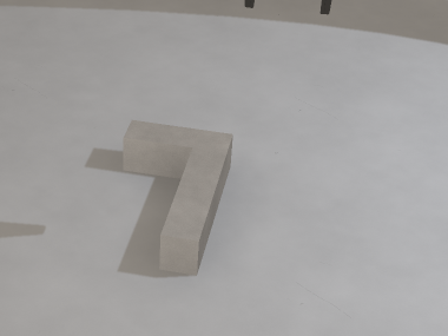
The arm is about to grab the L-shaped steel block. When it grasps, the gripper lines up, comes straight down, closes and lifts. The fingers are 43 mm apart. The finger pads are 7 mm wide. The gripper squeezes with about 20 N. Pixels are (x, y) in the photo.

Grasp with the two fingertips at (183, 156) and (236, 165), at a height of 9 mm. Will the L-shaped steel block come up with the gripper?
No
